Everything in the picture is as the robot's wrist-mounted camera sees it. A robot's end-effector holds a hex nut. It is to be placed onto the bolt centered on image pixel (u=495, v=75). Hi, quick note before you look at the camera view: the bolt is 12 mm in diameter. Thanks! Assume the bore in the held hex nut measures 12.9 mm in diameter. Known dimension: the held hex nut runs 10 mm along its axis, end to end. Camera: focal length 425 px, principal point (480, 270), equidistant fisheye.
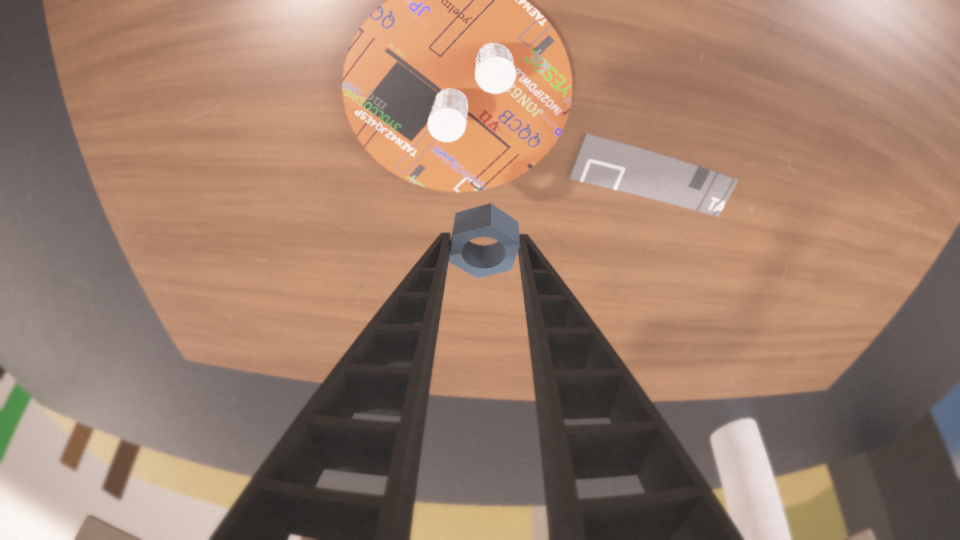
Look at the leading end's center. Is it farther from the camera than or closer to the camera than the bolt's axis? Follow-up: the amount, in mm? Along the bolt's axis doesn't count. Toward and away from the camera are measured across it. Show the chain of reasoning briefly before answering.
Leading end at (483, 230), bolt at (495, 75)
Gap along the axis ≈ 15.8 mm
Pushed straight on, it lands at (484, 202)
Its miss has a component of 127.0 px farther from the camera
Scale that way ≈ 2.88 px/mm
Offset = 127.0 / 2.88 = 44.1 mm
So: 44.1 mm farther
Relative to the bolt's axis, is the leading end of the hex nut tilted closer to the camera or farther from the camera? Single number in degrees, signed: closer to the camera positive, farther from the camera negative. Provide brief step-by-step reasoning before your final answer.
If it were straight, the hex nut would be seen about 37° from end-on
It's seen about 42° from end-on
Its back end leans 42 - 37 = 5° farther from the camera, so its leading end points closer to the camera
So: +5
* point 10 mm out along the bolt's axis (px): (496, 85)
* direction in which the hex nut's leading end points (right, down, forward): [0.01, -0.73, 0.68]
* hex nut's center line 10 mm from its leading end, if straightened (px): (483, 250)
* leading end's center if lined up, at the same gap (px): (496, 92)
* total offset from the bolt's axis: 44.3 mm
